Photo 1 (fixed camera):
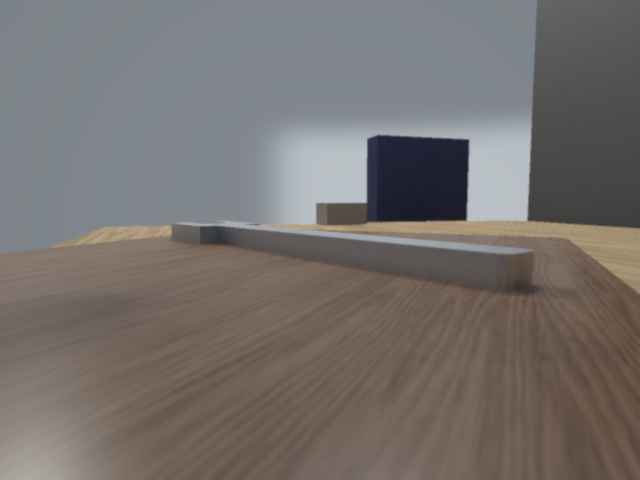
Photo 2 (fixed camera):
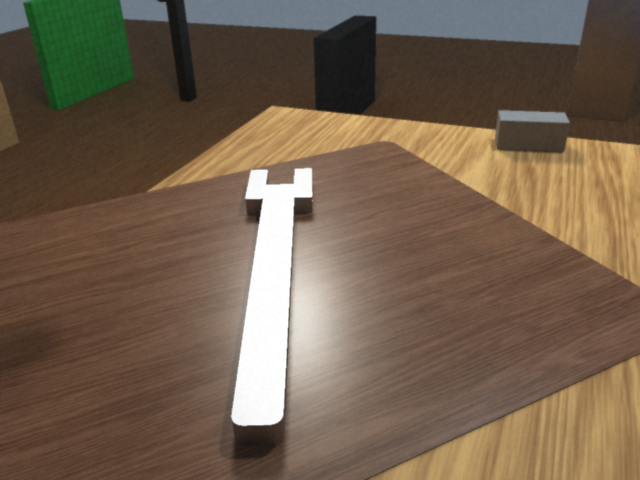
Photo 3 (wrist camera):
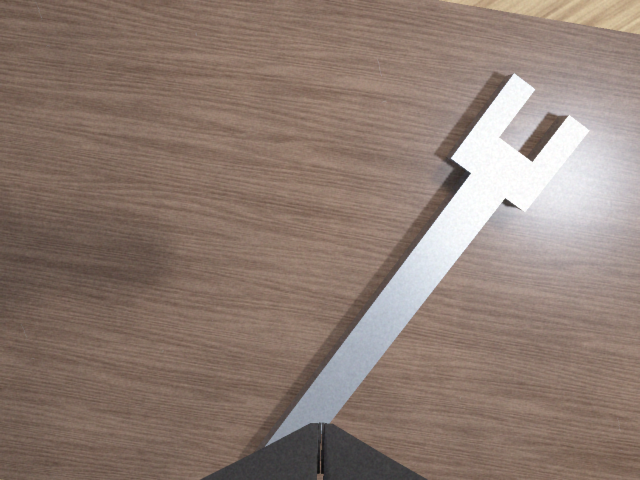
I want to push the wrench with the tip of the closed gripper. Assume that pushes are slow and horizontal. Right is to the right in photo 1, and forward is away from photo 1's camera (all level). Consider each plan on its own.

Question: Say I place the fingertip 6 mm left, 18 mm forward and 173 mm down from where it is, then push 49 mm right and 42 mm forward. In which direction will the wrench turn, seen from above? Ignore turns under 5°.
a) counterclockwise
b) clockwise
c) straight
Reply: a

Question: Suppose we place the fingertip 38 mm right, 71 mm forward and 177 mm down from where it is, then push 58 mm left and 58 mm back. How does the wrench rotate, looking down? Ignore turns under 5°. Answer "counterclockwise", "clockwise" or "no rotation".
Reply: counterclockwise

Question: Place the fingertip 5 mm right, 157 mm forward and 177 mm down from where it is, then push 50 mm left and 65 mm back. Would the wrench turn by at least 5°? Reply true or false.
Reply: true
